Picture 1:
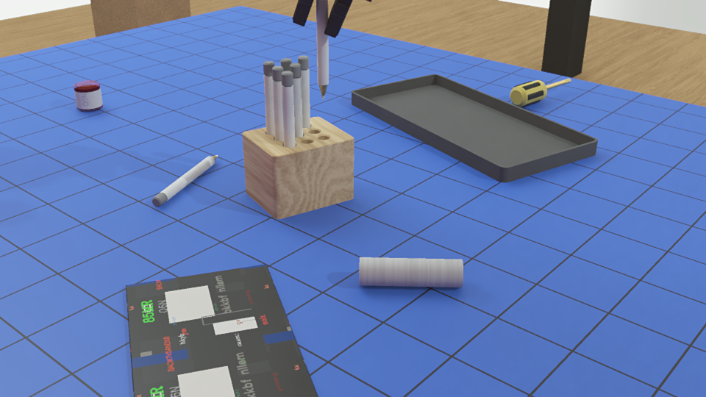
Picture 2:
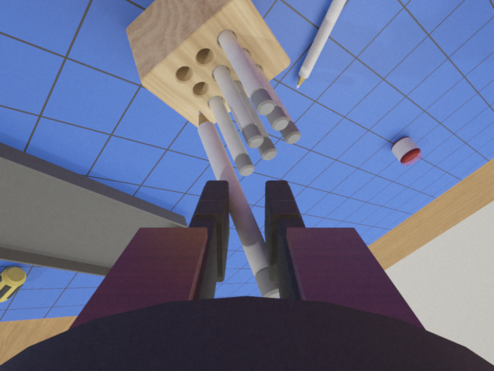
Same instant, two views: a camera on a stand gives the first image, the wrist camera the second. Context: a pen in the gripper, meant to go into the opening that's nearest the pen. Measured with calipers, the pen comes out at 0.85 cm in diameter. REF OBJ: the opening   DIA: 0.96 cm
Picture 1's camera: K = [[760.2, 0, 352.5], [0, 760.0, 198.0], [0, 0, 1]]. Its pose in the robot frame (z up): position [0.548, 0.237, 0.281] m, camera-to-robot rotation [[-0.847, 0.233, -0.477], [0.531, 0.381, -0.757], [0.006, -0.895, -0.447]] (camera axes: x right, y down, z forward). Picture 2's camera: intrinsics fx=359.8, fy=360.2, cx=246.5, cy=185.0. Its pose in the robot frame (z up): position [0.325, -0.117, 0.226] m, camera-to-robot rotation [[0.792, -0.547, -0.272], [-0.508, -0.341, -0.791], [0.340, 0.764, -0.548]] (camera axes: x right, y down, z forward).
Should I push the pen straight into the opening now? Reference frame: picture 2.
Yes. It's lined up and straight, so guide it straight in.
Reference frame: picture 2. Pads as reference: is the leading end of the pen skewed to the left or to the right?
Left
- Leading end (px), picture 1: (323, 99)
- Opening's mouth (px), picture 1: (323, 137)
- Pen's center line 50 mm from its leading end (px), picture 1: (322, 33)
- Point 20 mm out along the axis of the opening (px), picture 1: (323, 112)
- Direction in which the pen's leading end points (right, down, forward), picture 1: [-0.01, 0.89, 0.45]
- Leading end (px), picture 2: (199, 111)
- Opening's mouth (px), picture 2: (185, 74)
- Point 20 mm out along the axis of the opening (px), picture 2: (194, 98)
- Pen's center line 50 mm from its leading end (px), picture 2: (231, 189)
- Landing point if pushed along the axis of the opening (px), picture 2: (184, 74)
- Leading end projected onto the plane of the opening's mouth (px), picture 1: (323, 137)
